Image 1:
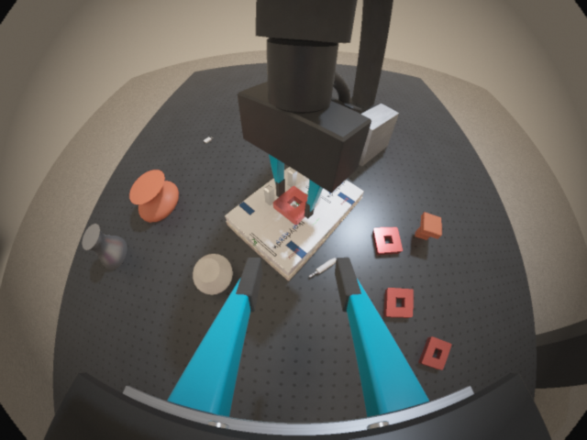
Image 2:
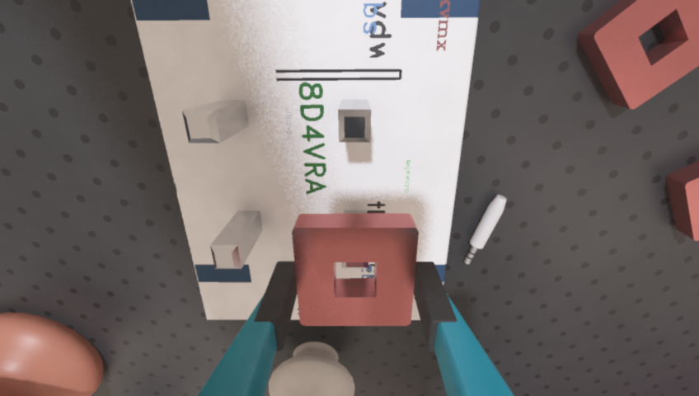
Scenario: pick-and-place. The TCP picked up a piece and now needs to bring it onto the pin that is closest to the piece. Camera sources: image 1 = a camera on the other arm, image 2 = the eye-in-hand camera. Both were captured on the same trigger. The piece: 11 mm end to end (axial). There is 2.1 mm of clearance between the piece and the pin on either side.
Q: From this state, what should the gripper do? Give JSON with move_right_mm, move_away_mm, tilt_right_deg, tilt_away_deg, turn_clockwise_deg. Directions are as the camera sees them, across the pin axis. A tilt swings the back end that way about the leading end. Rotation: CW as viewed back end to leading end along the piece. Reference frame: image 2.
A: {"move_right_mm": -0.1, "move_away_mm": -0.8, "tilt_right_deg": 0, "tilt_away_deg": 0, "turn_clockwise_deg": 0}
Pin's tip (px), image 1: [294, 206]
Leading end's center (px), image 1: [294, 207]
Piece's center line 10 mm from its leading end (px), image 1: [294, 202]
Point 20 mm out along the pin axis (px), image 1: [295, 197]
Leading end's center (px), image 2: [355, 262]
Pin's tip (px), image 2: [354, 259]
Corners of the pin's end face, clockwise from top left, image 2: [346, 252], [363, 252], [363, 267], [346, 267]
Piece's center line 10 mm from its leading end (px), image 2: [355, 278]
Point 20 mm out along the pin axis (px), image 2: [355, 295]
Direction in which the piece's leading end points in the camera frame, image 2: [0.01, -0.38, 0.92]
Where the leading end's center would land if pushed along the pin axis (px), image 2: [355, 261]
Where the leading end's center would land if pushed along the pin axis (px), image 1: [294, 207]

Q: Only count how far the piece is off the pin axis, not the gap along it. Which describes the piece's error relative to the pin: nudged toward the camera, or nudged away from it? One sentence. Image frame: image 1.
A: It's nudged toward the camera.

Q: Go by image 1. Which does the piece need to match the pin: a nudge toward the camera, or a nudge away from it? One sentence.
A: It needs a nudge away from the camera.
